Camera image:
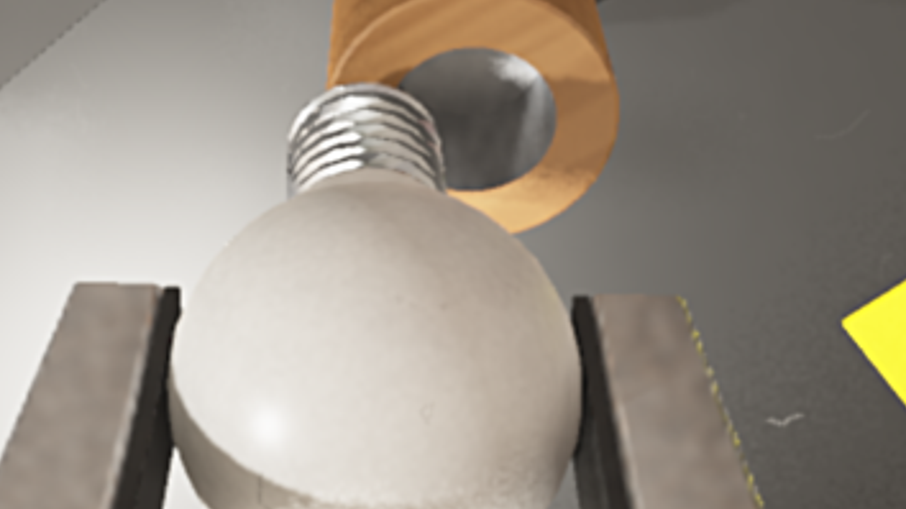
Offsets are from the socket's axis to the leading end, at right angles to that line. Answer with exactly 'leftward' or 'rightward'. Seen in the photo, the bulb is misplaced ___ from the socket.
leftward
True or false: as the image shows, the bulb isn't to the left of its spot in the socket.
False
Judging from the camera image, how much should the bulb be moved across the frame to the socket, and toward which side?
9.8 mm toward the right
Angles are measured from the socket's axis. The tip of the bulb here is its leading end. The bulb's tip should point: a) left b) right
b
